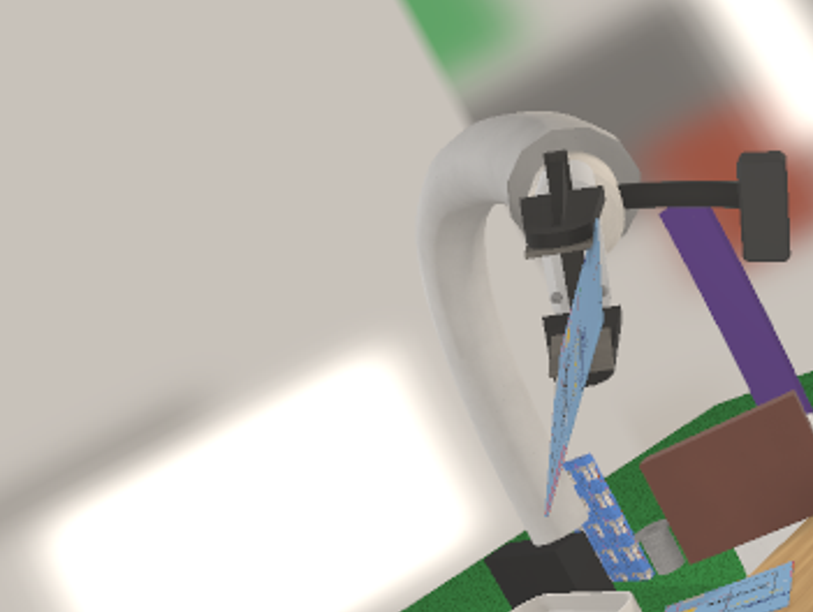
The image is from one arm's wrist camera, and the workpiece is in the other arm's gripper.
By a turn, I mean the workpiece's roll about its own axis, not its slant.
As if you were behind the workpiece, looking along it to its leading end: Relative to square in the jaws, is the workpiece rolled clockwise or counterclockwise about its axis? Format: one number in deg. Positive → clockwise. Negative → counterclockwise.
-23

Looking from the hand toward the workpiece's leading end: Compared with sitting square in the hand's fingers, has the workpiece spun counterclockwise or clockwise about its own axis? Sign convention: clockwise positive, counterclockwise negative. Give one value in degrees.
-23

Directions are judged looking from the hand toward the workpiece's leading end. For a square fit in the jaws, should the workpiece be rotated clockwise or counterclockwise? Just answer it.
clockwise

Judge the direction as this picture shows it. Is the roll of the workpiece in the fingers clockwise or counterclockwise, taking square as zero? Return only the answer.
clockwise
